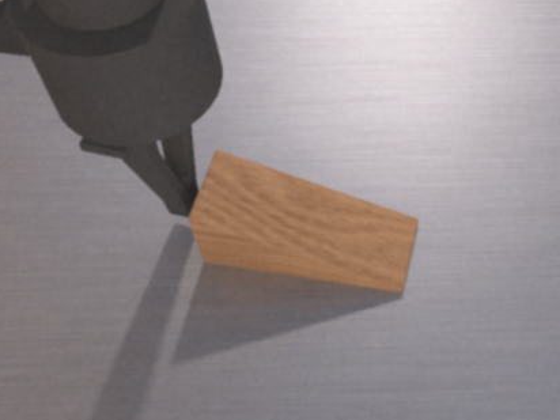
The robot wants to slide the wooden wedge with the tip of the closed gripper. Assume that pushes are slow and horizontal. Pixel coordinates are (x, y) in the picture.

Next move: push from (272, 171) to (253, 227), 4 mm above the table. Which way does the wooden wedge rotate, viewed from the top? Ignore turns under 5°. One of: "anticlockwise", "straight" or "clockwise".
anticlockwise
